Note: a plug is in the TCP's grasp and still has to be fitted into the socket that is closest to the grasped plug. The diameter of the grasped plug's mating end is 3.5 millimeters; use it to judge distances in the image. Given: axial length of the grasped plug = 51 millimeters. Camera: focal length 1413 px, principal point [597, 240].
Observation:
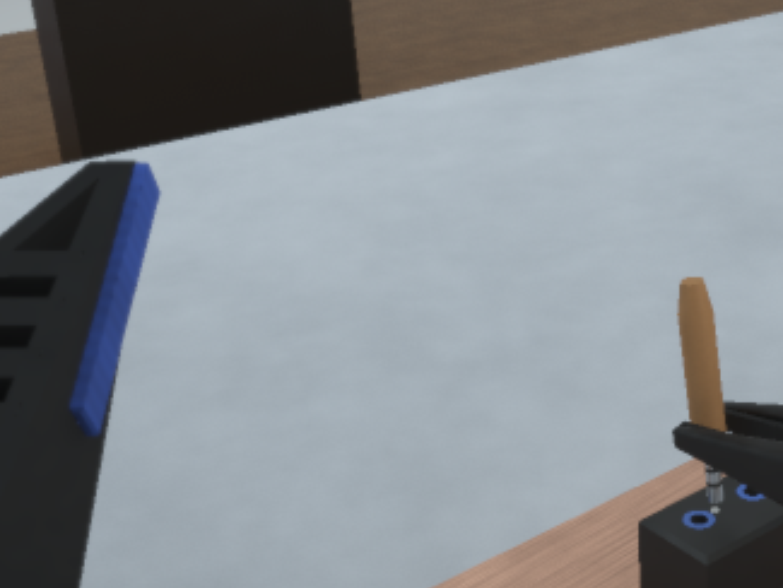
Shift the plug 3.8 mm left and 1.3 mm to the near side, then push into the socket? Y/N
No. Tilt the plug's tail end 5 degrees right and 4 degrees to the near side, pivoting on its leading end. Then make that move, and slide it straight in.

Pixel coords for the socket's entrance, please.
[698, 519]

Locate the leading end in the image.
[716, 501]

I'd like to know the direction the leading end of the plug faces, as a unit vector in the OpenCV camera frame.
[0.12, 0.94, 0.30]

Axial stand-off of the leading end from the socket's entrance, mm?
3.8 mm

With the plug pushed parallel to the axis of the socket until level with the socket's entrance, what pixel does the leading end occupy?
[716, 516]
